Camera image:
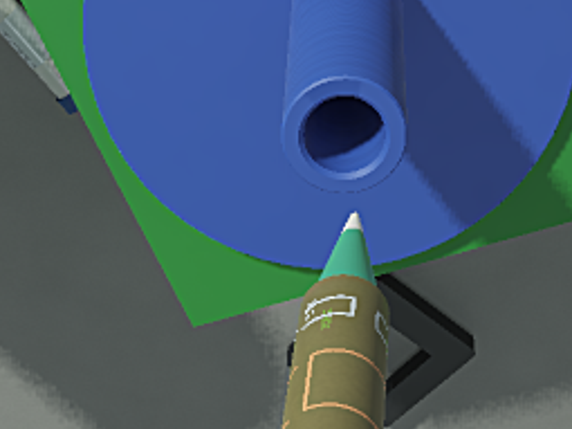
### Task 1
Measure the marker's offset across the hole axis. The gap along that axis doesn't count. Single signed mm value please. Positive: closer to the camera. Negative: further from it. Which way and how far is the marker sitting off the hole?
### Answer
-5

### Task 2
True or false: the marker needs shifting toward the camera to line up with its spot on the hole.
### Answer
True

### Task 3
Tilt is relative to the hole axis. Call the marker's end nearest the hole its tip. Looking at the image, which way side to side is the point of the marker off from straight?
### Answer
Right

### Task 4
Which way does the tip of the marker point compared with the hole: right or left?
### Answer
Right

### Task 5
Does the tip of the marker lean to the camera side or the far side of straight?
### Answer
It leans to the far side, by 7°.

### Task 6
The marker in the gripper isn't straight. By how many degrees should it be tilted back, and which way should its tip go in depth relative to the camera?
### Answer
7°, tip toward the camera

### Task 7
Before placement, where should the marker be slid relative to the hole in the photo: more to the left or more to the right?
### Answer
It should be slid more to the left.

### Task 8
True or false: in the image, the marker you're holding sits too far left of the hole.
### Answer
False

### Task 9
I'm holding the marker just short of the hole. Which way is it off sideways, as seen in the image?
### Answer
Right.
